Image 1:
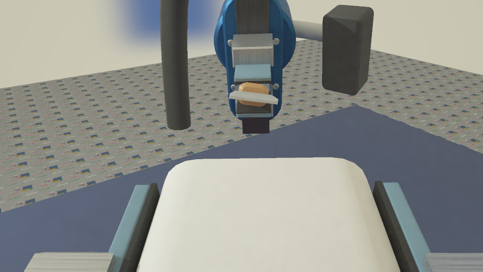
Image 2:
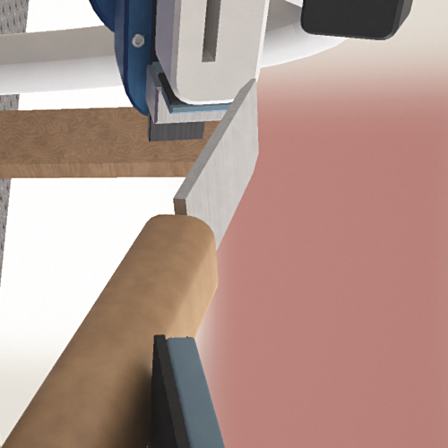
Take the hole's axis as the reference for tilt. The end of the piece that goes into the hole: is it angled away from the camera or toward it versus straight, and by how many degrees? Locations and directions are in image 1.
Toward the camera, 26°
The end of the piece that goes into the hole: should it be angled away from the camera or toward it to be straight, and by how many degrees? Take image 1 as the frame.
Away from the camera, 26°
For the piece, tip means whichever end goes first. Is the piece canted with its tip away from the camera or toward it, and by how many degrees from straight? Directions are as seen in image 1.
Tip toward the camera, 26°
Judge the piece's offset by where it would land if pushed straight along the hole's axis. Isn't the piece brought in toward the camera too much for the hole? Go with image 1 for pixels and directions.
No
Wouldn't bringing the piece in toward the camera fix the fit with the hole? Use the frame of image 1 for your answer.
Yes
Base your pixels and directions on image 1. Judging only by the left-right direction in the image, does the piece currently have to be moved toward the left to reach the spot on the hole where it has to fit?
No
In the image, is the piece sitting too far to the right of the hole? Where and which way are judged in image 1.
No
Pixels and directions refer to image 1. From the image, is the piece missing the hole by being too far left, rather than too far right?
Yes
